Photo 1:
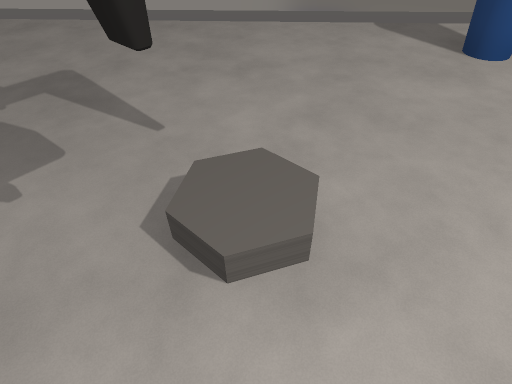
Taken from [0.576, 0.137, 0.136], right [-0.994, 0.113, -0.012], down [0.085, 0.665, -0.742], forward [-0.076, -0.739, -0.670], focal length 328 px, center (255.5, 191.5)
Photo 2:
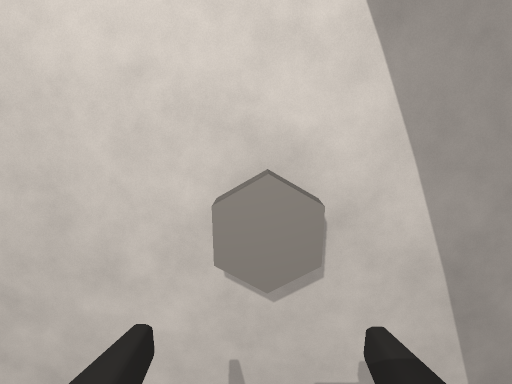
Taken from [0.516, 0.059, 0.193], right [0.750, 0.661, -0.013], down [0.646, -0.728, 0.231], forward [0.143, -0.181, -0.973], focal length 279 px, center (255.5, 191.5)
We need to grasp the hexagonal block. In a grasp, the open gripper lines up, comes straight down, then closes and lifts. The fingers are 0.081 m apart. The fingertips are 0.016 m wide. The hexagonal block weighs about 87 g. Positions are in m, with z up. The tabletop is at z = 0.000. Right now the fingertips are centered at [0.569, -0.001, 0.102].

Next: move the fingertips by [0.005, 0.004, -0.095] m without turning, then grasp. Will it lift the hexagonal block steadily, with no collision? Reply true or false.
true

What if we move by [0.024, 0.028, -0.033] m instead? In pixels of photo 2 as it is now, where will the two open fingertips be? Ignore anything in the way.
[251, 282] and [416, 283]

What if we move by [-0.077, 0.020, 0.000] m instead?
[3, 169] and [246, 170]

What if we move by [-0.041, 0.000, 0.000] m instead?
[63, 275] and [285, 277]

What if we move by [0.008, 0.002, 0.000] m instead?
[172, 348] and [381, 351]
